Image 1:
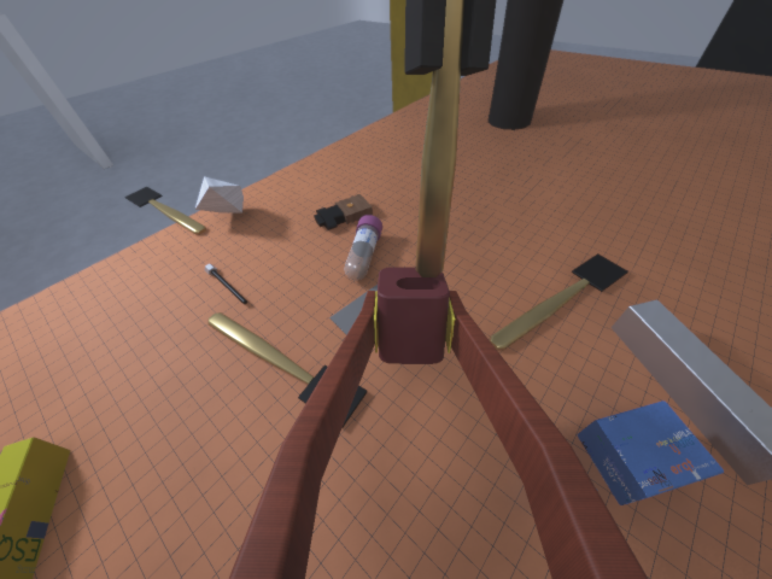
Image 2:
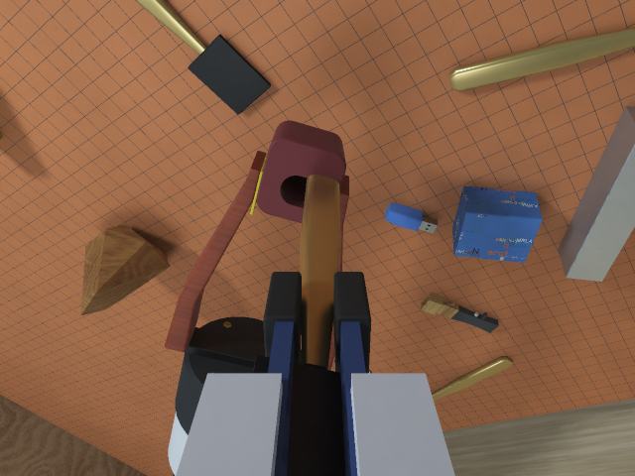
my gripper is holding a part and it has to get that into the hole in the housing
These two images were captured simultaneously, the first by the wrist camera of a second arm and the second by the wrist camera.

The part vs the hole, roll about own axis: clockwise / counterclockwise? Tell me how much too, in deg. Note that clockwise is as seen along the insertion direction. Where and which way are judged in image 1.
Counterclockwise, 1 deg
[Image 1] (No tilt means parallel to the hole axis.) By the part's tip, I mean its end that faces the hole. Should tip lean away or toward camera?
toward
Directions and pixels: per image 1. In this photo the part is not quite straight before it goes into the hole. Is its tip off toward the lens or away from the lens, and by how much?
Away from the lens, 7°
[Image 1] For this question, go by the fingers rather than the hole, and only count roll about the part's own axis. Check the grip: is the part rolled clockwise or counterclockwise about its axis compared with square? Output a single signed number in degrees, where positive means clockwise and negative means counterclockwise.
15
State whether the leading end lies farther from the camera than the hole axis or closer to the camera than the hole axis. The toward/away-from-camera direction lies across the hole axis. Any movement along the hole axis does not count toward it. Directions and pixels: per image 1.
Farther
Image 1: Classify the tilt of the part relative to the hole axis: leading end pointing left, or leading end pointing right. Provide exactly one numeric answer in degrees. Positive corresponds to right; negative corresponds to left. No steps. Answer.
-1
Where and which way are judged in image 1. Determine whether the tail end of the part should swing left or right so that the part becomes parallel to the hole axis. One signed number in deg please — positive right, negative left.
-1
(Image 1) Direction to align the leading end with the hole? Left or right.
Left
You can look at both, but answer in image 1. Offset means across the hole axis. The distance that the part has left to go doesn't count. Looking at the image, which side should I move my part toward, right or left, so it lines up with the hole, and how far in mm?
Left, 5.2 mm
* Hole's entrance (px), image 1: (418, 283)
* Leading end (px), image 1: (428, 275)
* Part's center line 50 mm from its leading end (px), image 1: (437, 177)
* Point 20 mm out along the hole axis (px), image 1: (419, 245)
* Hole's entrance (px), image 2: (304, 193)
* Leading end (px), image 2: (323, 179)
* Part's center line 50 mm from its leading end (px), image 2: (320, 237)
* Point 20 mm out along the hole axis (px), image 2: (303, 208)
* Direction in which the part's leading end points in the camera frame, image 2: [0.02, -0.51, 0.86]
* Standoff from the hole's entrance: 0.4 mm
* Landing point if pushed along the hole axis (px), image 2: (323, 179)
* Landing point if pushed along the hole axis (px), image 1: (428, 276)
